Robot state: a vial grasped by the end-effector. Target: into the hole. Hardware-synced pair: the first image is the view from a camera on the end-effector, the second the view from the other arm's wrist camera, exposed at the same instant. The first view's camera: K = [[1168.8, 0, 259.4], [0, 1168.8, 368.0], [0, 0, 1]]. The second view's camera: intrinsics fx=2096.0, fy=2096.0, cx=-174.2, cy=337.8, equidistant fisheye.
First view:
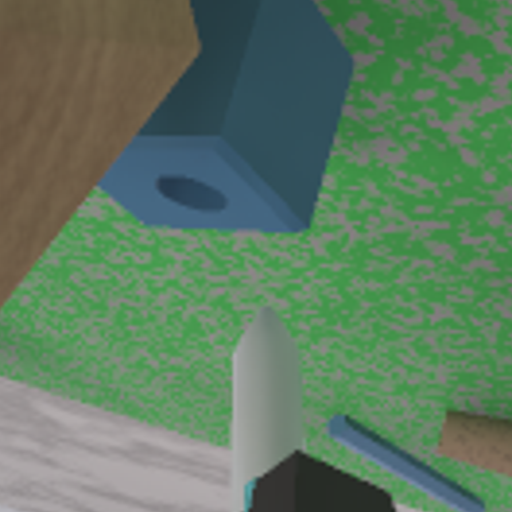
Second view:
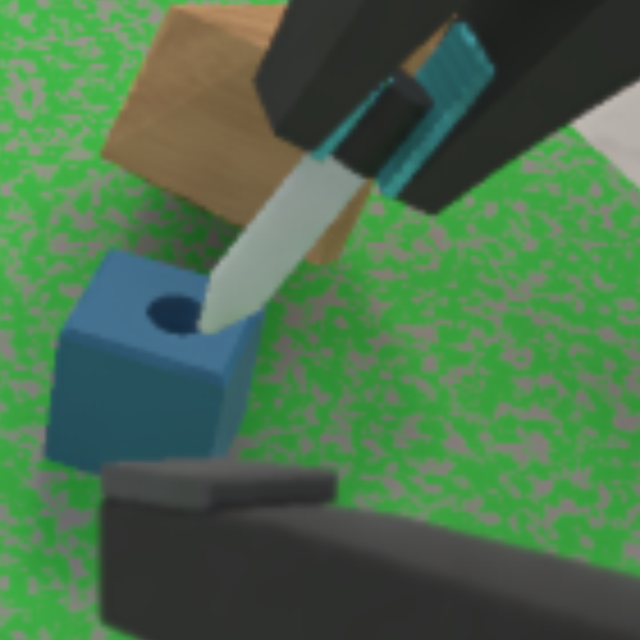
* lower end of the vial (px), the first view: (266, 311)
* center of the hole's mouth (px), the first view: (191, 194)
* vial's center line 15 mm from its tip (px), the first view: (267, 407)
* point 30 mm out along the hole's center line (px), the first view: (117, 432)
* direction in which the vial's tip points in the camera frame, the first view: [0.00, -0.77, 0.64]
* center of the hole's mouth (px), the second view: (178, 314)
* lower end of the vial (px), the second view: (204, 329)
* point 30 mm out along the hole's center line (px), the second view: (205, 141)
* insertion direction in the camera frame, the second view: [-0.02, 0.76, 0.64]
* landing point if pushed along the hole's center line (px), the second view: (195, 381)
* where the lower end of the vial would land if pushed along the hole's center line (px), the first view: (286, 243)
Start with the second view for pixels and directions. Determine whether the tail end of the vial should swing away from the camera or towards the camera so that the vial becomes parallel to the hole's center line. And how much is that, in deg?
11° towards
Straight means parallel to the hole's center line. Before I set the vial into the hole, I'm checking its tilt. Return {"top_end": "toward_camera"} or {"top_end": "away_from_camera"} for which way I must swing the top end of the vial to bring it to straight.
{"top_end": "toward_camera"}
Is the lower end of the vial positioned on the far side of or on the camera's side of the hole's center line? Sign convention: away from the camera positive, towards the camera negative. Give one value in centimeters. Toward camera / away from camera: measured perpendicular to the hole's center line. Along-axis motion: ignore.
-1.38
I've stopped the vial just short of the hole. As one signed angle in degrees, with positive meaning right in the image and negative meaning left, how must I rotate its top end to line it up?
-27°
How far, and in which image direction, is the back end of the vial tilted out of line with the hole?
27° to the right
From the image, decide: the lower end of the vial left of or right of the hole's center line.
right
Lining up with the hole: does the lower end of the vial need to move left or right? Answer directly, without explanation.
left
